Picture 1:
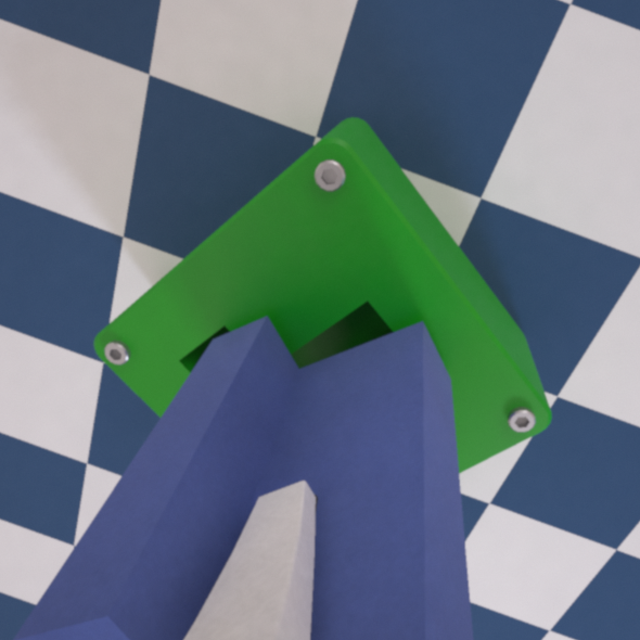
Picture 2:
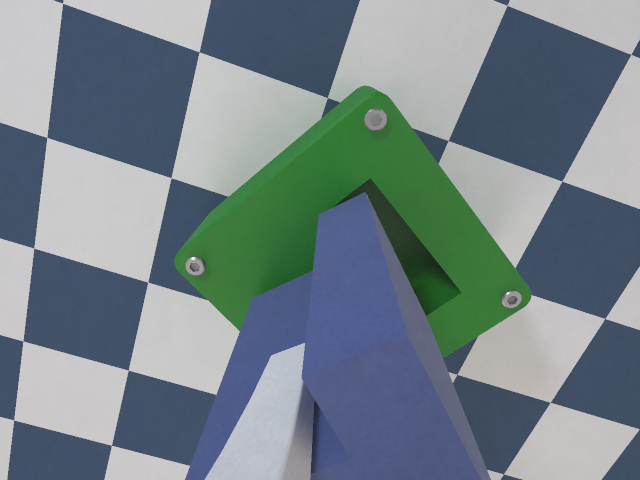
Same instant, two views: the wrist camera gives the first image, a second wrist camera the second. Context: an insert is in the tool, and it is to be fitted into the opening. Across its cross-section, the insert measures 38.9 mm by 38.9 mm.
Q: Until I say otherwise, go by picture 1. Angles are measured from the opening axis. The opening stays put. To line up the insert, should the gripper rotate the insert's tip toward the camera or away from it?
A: Rotate the tip 2° away from the camera.

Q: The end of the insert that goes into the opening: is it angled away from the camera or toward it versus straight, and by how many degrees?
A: Toward the camera, 2°

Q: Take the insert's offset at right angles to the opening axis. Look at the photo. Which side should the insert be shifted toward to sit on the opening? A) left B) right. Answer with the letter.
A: A

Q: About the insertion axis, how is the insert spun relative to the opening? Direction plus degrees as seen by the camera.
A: CW 12°

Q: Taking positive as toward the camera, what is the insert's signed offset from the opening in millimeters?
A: +2.7 mm

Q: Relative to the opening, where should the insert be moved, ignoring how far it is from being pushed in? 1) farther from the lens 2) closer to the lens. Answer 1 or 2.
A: 1

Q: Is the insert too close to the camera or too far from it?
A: Too close
